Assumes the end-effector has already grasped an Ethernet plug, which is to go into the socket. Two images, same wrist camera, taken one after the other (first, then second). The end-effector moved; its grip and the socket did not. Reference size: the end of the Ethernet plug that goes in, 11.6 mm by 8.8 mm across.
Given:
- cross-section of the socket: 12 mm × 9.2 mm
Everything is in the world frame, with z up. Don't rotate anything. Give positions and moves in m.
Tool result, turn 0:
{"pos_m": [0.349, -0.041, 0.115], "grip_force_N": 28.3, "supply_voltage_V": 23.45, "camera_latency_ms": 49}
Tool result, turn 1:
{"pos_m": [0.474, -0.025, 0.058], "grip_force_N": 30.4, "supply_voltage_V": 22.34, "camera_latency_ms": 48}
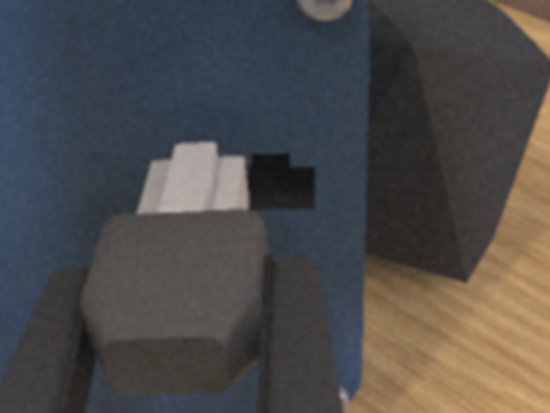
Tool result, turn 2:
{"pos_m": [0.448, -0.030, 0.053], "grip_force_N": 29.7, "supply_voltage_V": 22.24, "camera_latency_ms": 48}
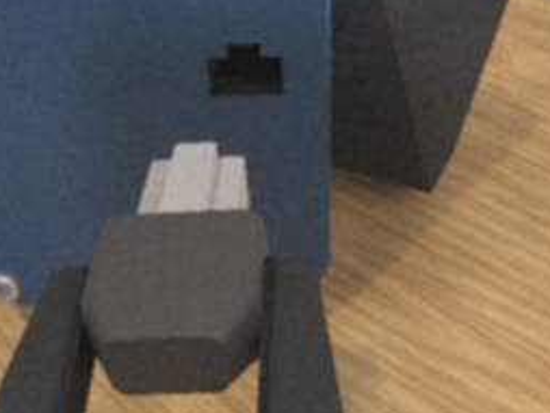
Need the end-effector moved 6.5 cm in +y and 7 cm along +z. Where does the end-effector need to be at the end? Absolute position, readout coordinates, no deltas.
[0.448, 0.035, 0.123]
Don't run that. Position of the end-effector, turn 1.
[0.474, -0.025, 0.058]
